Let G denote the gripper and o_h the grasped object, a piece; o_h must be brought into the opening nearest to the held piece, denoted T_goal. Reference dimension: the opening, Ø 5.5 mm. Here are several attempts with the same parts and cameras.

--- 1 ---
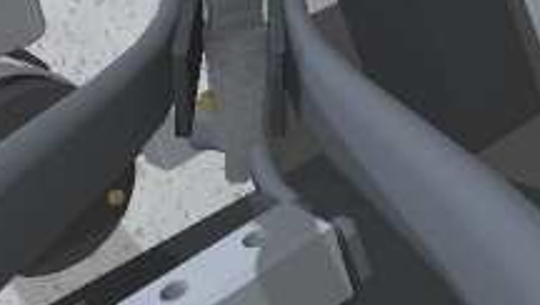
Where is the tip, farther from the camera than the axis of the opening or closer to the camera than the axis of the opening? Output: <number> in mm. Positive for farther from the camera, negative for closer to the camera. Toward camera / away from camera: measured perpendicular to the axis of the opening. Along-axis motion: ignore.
+1.9
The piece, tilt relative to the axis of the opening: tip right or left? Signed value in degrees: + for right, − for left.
-14.7
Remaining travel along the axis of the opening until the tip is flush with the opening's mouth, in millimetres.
11.8 mm

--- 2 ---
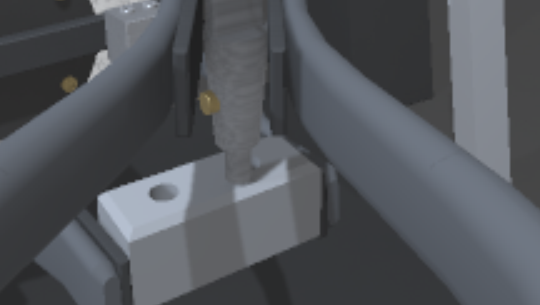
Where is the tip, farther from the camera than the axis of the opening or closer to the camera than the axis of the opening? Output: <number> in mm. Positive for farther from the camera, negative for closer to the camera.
-5.5
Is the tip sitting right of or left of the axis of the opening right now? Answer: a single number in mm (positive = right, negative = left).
-1.6
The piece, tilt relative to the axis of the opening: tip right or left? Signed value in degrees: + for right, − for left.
0.0
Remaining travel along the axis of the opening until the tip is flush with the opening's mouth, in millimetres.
0.7 mm

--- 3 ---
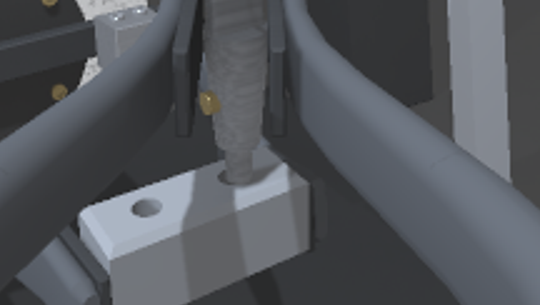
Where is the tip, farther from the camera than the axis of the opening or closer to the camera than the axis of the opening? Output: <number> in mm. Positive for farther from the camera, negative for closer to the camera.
-2.0
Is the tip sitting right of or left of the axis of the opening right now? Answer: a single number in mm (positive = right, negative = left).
+1.2
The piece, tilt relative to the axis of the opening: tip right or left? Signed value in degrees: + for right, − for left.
+0.3
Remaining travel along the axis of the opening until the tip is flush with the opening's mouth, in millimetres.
1.1 mm

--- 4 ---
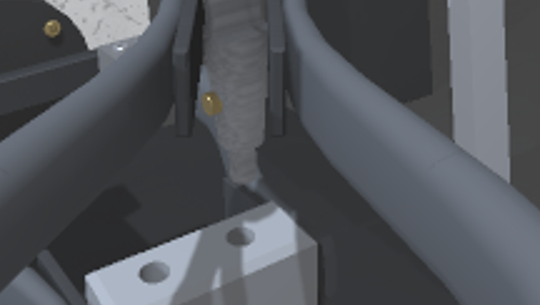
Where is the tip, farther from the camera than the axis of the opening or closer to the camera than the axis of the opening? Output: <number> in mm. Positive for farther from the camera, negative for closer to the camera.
+2.8
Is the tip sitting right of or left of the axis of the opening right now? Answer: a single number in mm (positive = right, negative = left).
+0.8
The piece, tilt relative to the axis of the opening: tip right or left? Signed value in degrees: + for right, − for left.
+2.3
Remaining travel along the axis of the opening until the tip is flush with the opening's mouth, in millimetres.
10.8 mm

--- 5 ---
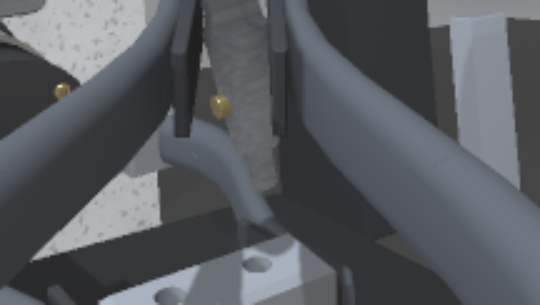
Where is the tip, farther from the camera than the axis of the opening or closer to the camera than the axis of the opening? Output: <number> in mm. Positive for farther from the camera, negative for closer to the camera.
+0.2
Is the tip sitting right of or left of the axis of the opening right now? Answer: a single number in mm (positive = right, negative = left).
+1.4
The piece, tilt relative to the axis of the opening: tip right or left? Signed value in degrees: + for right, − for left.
+9.0
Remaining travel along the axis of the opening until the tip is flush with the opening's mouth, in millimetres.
15.1 mm

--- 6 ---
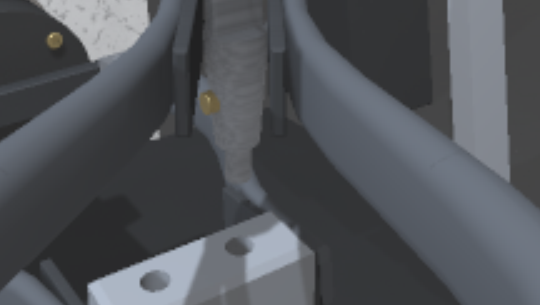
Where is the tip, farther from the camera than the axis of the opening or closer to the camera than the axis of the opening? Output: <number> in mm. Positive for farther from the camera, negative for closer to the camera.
0.0
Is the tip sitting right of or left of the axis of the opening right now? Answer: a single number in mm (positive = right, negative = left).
0.0
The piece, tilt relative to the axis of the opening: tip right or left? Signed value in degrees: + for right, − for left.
0.0
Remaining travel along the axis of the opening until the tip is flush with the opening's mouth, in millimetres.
14.9 mm
